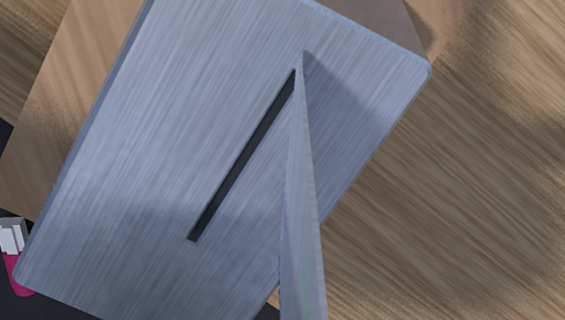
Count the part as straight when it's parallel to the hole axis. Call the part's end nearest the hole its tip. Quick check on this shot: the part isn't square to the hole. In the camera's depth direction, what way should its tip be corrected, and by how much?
Toward the camera, 1.8°
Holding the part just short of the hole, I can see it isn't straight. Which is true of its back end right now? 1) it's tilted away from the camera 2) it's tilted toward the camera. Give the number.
2
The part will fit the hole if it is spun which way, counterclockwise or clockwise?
clockwise
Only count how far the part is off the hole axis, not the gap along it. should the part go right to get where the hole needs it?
no
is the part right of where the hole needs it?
yes
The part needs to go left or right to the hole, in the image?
Left
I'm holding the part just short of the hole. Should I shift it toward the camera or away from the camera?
I should shift it away from the camera.
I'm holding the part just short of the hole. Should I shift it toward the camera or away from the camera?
I should shift it away from the camera.
